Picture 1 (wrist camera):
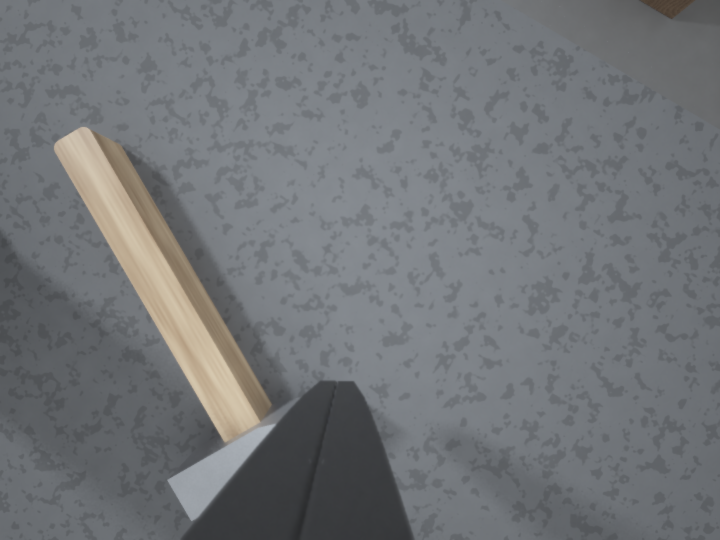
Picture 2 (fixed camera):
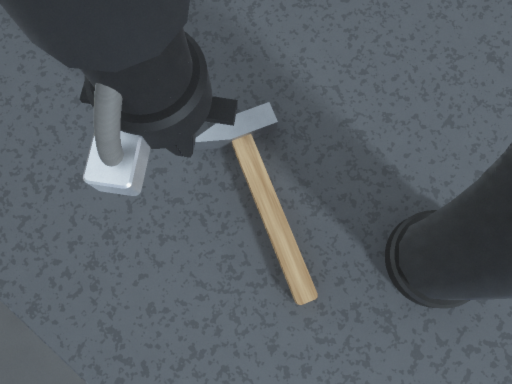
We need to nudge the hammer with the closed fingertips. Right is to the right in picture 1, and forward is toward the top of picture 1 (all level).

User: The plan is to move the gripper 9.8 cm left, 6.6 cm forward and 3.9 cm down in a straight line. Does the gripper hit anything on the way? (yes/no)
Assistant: yes
